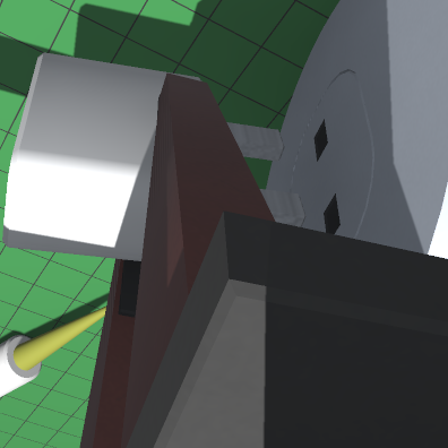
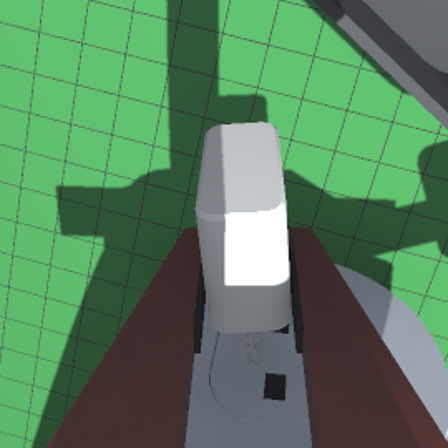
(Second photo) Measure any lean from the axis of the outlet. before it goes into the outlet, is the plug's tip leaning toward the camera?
no
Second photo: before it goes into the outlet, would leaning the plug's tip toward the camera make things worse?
no
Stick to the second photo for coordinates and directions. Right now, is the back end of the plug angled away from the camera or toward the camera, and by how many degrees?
Toward the camera, 6 degrees
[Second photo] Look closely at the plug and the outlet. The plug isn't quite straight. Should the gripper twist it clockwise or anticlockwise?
clockwise
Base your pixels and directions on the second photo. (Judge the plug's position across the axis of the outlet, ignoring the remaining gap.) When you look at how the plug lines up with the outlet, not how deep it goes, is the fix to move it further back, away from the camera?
No
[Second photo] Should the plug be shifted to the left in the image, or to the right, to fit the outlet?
It should be shifted to the right.
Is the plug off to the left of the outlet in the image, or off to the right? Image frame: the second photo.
It's off to the left.
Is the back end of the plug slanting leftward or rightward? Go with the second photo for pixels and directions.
It slants leftward.
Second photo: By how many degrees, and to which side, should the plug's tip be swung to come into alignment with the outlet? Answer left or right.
4 degrees, left
